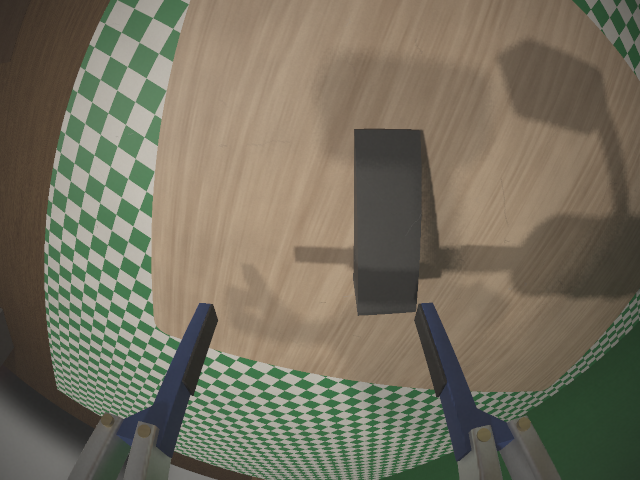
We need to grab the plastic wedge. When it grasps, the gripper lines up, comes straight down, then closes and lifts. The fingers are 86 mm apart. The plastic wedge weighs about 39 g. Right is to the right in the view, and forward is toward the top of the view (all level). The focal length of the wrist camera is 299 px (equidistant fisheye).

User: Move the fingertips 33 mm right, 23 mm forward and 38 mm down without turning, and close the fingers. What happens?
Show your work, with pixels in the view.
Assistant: Open fingertips: [295, 223] and [464, 224]
Their height above the table: 10 mm
Way in: clear.
The fingers overlap it by 8 mm from their tips.
Width at the pads: 30 mm
Once gripped, the pads press on it head-on.
Weight: about 39 g
Center of mass: [385, 242], 11 mm horizontally from the middle of where it's gripped
The pads can hold that.
Answer: It's held firmly, and lifts cleanly.
